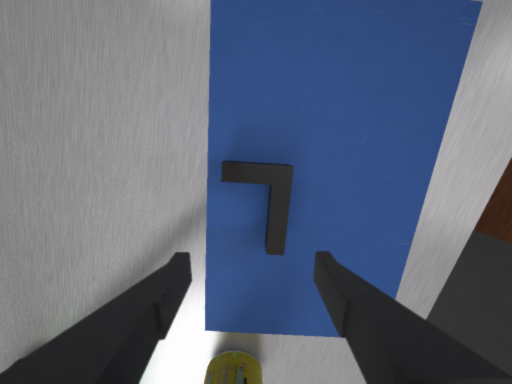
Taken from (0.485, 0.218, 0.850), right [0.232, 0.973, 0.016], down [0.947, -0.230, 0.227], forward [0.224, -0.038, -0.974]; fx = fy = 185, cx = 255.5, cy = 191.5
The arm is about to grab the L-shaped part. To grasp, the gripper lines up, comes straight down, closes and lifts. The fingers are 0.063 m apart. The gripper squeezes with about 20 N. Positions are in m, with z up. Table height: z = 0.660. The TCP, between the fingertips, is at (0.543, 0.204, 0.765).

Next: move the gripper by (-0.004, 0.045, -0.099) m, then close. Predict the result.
It's held firmly, and lifts cleanly.

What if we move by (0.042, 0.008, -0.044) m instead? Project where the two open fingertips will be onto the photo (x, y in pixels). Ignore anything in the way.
(236, 275) and (315, 274)

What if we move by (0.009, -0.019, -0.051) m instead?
(193, 242) and (272, 241)

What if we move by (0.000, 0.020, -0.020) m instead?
(232, 240) and (334, 239)

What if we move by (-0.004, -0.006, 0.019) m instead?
(159, 290) and (313, 288)
